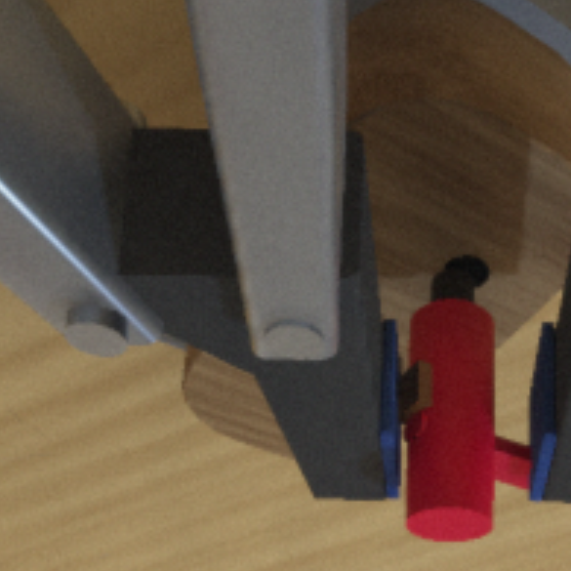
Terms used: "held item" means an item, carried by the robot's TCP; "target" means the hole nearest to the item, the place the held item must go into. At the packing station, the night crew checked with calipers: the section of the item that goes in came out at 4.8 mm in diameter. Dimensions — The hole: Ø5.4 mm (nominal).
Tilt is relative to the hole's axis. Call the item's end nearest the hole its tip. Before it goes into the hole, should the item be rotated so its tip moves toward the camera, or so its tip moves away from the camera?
It should be rotated so its tip moves away from the camera.
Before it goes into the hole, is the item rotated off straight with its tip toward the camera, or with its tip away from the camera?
It's rotated with its tip toward the camera.
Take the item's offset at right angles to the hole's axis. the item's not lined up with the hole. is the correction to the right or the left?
to the right
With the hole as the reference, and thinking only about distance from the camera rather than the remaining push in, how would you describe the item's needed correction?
Further from the camera
